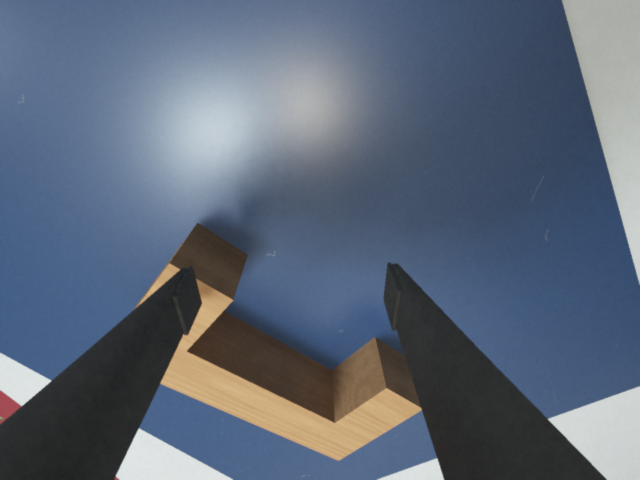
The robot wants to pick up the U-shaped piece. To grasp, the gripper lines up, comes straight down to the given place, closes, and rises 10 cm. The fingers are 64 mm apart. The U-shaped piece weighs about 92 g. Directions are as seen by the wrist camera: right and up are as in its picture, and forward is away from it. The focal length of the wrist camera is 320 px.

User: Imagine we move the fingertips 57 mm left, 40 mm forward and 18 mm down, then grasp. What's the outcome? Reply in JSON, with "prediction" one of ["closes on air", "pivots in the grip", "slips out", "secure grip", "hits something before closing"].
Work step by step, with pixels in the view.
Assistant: Open fingertips: [108, 312] and [246, 309]
Their height above the table: 7 mm
Way in: clear.
The fingers overlap it by 23 mm from their tips.
Width at the pads: 43 mm
Once gripped, the pads press on it about 20° from head-on.
Weight: about 92 g
Center of mass: [268, 364], 50 mm horizontally from the middle of where it's gripped
The pads can hold that.
Answer: {"prediction": "secure grip"}
